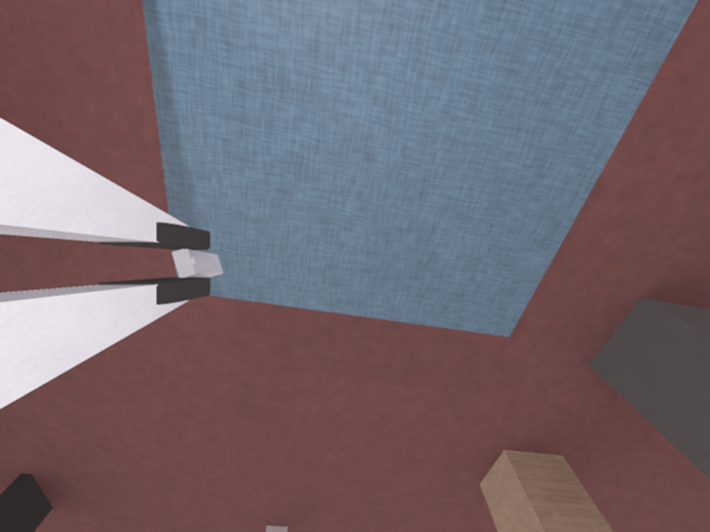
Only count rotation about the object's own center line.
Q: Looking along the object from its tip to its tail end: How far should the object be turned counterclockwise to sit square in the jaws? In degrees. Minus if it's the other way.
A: 18
